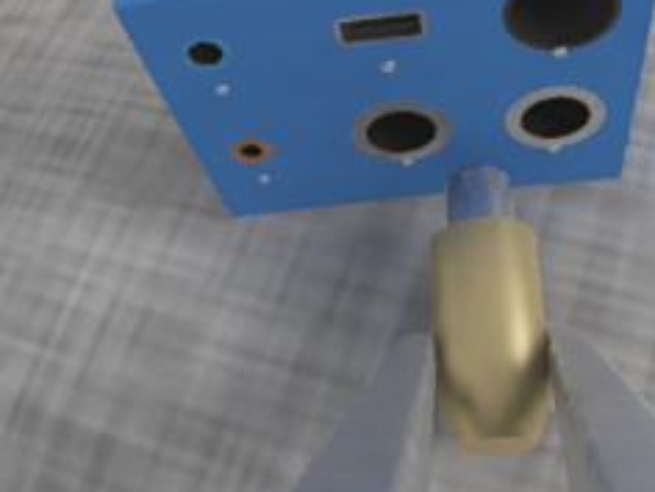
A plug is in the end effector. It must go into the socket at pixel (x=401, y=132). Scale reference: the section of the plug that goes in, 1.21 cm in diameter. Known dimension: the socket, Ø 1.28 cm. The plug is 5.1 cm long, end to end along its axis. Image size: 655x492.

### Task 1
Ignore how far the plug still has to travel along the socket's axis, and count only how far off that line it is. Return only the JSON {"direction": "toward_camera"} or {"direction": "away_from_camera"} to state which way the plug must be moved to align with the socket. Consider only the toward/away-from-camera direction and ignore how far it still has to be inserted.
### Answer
{"direction": "toward_camera"}
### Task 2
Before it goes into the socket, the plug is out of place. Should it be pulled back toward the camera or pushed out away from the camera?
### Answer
Pulled back
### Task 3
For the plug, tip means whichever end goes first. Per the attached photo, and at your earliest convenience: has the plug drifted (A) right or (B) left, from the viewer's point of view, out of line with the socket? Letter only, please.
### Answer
A
